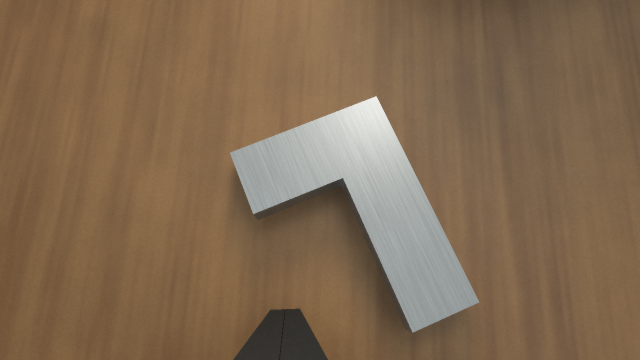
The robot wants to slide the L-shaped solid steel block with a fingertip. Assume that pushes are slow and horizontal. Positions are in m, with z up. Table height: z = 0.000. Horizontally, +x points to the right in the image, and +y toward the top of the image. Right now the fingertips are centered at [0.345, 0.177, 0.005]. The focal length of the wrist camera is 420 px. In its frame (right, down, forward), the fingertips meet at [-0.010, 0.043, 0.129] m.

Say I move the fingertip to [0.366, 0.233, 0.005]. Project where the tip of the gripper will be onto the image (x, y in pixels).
[351, 148]

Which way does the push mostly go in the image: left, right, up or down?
up

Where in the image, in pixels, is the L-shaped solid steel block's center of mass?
[359, 197]

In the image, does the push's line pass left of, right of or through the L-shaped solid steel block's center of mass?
Left of it

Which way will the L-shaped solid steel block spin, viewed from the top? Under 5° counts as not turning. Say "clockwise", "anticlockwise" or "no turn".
clockwise
